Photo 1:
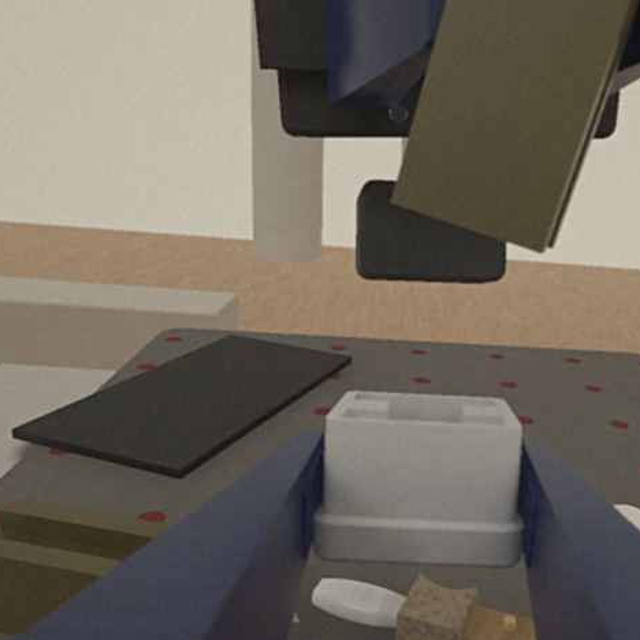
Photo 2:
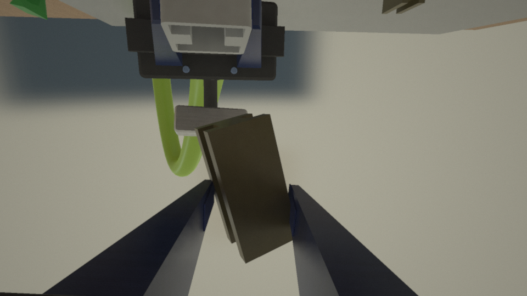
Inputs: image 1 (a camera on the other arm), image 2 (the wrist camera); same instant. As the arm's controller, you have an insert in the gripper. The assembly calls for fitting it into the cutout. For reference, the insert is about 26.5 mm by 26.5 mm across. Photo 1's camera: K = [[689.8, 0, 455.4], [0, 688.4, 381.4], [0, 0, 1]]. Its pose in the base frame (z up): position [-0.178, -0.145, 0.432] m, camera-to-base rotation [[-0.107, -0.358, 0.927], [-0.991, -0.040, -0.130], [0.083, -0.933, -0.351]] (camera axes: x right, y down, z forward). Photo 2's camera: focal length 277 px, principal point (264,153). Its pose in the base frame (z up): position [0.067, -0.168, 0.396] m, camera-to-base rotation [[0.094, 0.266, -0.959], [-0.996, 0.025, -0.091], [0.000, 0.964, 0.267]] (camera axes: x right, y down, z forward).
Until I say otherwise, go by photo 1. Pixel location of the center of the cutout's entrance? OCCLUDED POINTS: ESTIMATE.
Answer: (425,407)
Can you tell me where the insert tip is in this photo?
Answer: (479,226)
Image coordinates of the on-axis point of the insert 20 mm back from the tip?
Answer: (515,114)
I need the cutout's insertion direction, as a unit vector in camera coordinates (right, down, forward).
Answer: [-0.06, 0.99, 0.13]
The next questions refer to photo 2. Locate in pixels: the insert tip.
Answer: (229,121)
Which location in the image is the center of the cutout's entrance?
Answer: (208,40)
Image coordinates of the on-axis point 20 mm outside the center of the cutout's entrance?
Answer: (209,88)
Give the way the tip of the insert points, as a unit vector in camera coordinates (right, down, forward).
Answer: [-0.23, -0.94, -0.25]
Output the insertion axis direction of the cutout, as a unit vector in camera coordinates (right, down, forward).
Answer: [-0.02, -1.00, -0.04]
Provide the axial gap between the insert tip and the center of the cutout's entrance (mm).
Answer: 33.8
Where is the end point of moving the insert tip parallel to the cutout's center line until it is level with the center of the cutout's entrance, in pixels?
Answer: (227,41)
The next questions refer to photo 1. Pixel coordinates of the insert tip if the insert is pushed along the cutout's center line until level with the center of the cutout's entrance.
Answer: (468,410)
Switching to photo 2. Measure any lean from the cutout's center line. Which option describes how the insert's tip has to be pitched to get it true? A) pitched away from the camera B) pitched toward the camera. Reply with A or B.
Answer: A
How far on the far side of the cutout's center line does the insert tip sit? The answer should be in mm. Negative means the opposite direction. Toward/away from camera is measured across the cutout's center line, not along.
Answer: 0.5
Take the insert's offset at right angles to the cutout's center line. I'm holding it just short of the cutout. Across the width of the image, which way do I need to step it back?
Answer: To the left.
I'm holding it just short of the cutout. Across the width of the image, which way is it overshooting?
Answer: To the right.
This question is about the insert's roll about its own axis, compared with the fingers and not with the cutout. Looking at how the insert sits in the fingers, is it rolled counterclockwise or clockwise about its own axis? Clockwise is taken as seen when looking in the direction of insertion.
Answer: clockwise
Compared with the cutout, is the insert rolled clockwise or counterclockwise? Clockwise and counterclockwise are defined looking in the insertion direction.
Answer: clockwise
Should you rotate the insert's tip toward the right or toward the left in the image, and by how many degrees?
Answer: Toward the right, 14°
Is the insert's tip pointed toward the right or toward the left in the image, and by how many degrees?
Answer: Toward the left, 14°
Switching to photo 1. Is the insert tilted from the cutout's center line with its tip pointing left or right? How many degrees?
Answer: 14 deg left
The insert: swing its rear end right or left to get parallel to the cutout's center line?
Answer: left
